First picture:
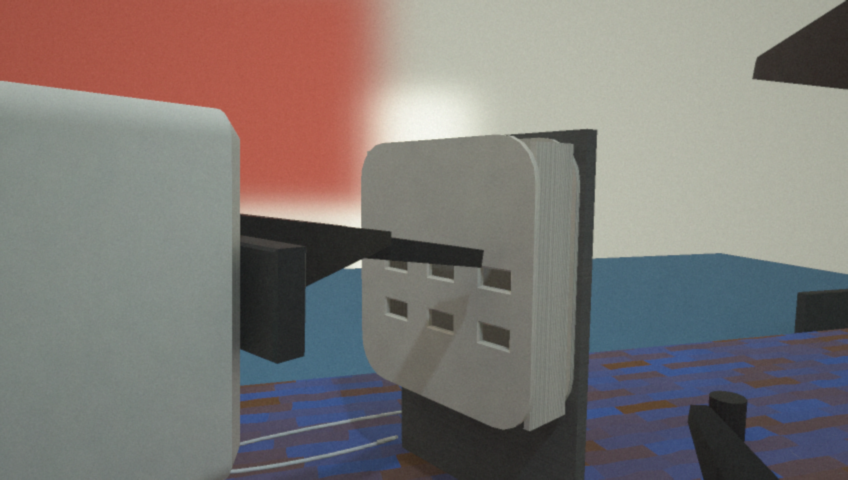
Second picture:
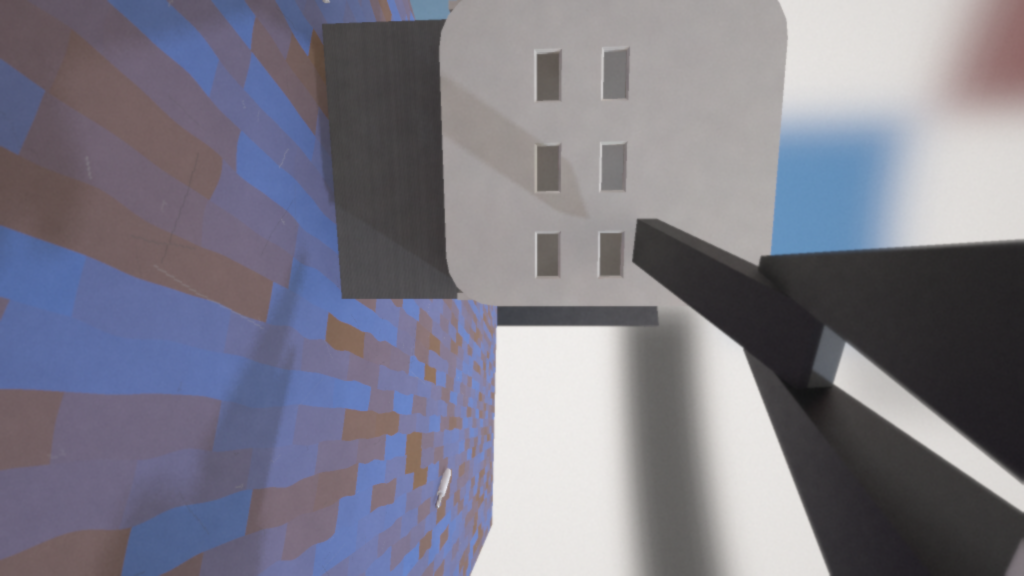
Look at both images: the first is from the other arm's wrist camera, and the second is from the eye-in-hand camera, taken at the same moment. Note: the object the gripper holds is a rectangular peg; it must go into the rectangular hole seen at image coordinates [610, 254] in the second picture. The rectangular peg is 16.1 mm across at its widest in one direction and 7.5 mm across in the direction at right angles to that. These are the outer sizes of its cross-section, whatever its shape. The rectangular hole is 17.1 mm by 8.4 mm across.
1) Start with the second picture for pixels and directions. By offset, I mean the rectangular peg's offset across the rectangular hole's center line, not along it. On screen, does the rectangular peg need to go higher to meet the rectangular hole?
No

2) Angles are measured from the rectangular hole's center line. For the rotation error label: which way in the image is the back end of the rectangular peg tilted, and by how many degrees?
Right, 10°

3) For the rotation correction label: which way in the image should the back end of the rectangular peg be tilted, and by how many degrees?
Left, 10°

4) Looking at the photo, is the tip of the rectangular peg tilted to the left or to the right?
To the left.

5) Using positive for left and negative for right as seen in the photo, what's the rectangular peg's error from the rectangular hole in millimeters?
-9.9 mm

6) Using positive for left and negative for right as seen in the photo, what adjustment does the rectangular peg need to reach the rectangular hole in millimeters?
+9.9 mm

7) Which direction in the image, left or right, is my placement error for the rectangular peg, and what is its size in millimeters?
Right, 9.9 mm

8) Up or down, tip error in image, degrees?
Up 10°
